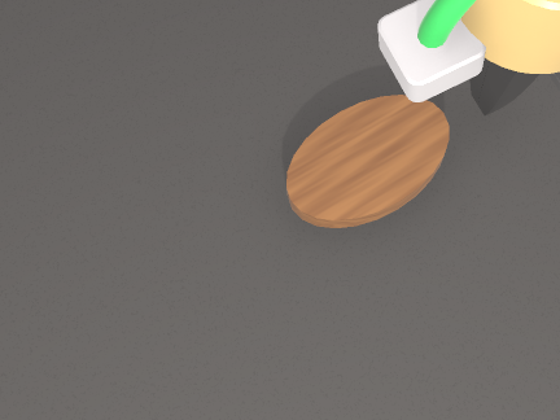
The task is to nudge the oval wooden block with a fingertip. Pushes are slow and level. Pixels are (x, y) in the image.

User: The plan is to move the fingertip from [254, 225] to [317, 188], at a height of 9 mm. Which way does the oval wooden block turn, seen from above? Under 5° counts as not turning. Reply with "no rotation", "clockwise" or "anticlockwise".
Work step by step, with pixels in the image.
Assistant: In the image, it goes mostly right.
The center of mass is at [368, 160].
The push's line passes through the center of mass.
Pushing right, through the center of mass, slides it with almost no turn.
Answer: no rotation
